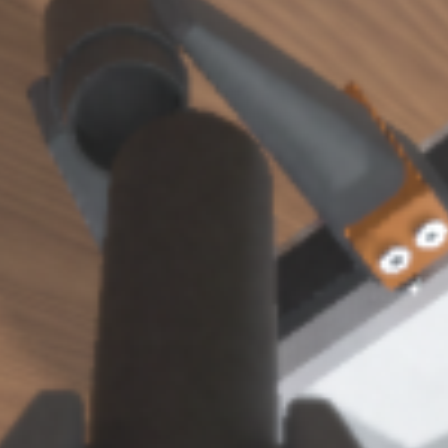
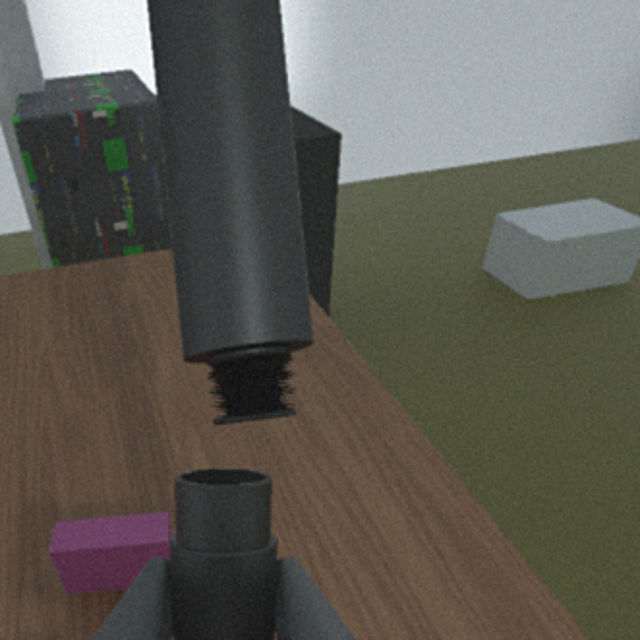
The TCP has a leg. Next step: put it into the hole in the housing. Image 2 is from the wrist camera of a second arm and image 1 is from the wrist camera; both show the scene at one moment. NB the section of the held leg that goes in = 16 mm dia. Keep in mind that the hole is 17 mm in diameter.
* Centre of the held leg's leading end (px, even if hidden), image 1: (192, 157)
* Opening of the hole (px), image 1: (129, 124)
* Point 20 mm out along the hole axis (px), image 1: (143, 178)
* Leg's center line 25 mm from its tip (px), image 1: (189, 234)
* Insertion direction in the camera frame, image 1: [-0.13, -0.57, 0.81]
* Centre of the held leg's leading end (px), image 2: (255, 420)
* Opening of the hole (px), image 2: (223, 476)
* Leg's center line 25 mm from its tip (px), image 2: (239, 266)
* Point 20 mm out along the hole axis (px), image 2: (222, 367)
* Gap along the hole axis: 11 mm
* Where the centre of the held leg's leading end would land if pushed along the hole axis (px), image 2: (253, 482)
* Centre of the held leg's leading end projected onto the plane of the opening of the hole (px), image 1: (182, 128)
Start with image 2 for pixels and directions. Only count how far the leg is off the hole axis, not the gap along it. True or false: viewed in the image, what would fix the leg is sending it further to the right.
False
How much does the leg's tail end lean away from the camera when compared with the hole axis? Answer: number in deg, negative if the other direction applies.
5
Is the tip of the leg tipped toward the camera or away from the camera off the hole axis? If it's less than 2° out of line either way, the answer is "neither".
Toward
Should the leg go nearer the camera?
No
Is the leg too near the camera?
Yes
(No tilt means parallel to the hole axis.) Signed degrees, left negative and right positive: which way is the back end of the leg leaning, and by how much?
-7°
